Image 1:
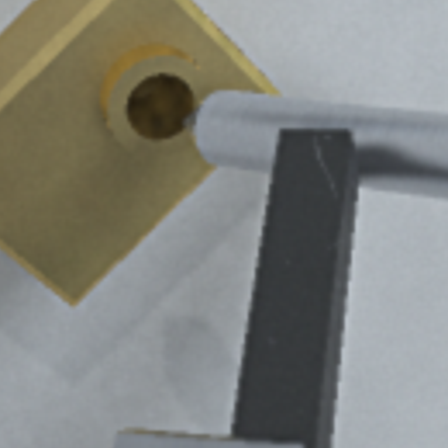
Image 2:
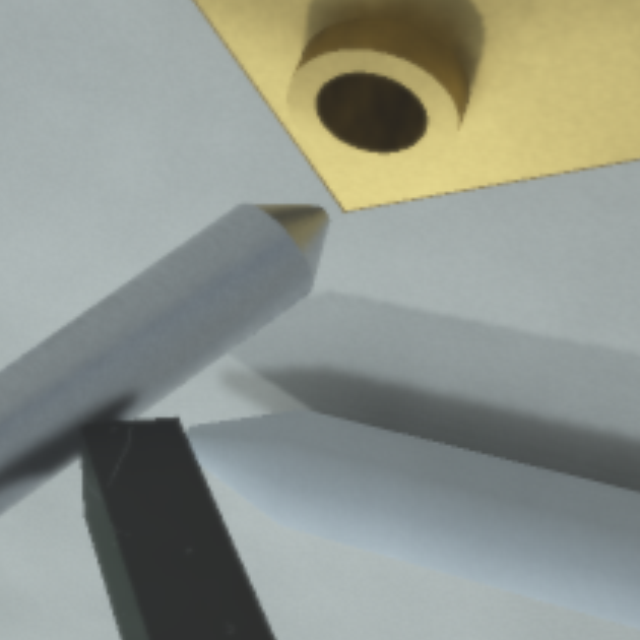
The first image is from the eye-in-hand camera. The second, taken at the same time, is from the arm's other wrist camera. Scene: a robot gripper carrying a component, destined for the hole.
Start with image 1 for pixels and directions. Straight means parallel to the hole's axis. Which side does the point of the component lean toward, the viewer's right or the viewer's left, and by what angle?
The viewer's left, 30.2°
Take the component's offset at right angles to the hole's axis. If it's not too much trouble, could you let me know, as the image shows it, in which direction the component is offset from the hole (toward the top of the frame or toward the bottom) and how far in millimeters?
Toward the top of the frame, 2.5 mm
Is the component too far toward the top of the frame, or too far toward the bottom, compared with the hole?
Too far toward the top
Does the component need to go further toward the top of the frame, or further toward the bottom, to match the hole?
Further toward the bottom
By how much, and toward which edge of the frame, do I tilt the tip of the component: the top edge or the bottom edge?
8.7° toward the top edge
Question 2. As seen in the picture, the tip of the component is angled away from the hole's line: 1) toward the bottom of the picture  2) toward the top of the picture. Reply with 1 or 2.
1
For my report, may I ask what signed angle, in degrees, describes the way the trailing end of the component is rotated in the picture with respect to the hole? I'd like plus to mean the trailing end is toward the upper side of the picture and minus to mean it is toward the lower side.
+8.7°
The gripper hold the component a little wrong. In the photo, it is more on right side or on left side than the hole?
Right side
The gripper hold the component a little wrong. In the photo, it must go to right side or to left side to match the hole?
Left side
